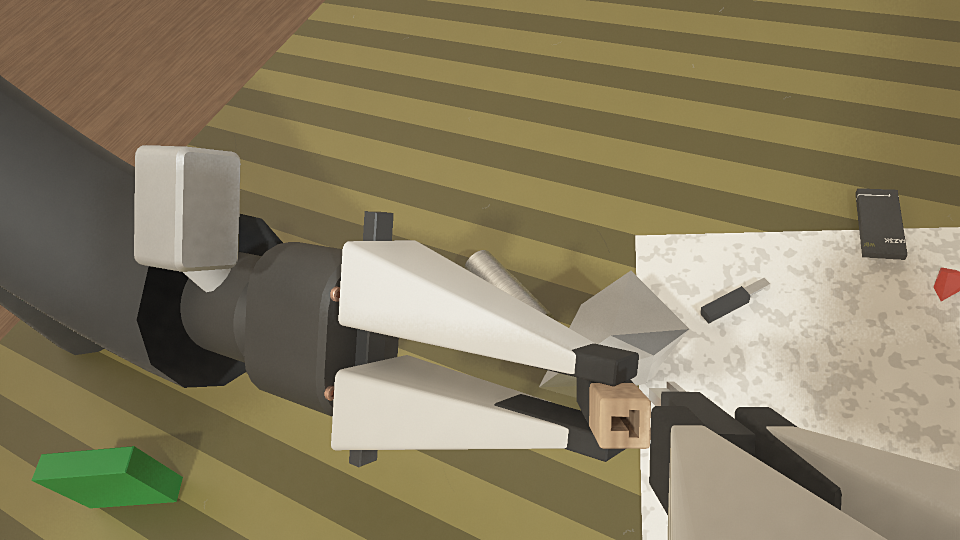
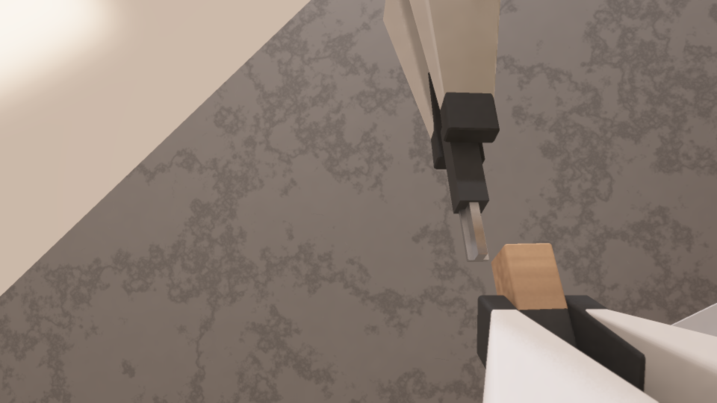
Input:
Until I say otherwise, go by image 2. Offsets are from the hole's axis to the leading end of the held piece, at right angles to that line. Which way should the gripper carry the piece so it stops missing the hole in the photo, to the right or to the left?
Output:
It should carry it to the right.
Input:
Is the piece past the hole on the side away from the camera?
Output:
Yes
